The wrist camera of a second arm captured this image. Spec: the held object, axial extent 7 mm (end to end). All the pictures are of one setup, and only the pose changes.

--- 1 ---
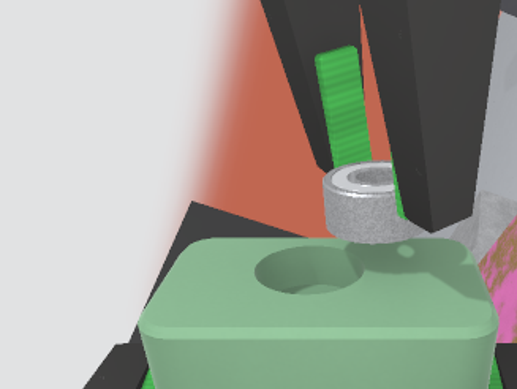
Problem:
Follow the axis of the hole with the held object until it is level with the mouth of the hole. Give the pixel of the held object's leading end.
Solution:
[377, 252]

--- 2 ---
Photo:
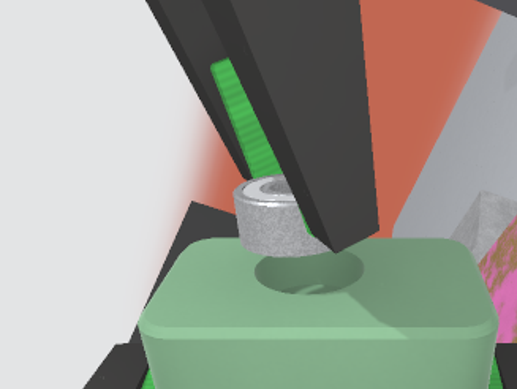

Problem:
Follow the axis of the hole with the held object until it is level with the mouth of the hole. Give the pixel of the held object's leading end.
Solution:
[298, 270]

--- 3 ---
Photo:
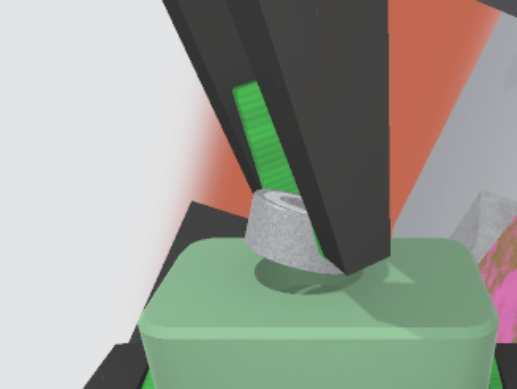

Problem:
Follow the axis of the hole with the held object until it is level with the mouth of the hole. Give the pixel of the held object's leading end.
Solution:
[299, 270]

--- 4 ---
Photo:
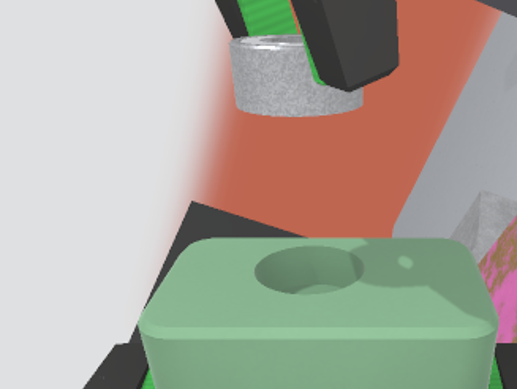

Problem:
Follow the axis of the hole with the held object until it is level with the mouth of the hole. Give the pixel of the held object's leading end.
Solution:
[309, 268]

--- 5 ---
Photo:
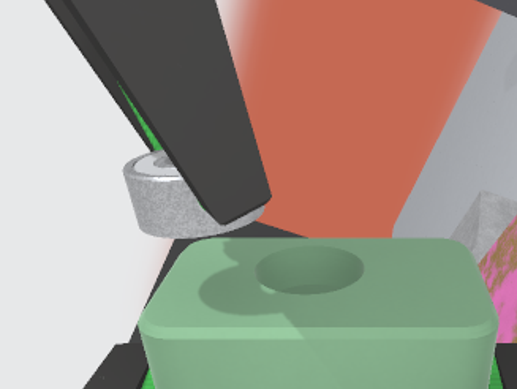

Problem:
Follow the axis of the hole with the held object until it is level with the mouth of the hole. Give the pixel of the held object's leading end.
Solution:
[215, 289]

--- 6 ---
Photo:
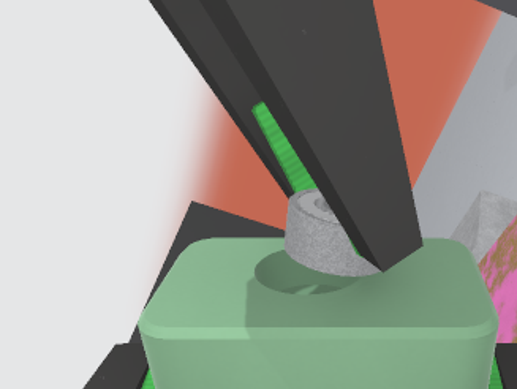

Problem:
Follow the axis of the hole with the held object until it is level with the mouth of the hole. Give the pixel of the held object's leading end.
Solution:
[337, 262]

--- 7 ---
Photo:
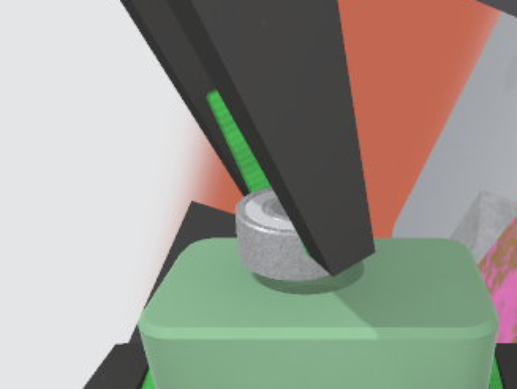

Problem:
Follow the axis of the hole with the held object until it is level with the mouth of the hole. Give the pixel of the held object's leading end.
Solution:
[294, 267]

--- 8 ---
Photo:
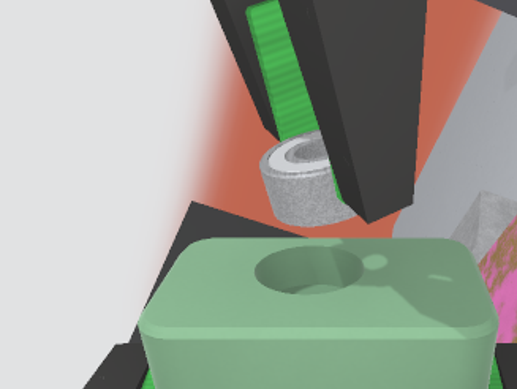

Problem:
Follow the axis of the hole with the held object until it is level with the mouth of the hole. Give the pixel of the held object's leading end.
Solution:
[329, 263]
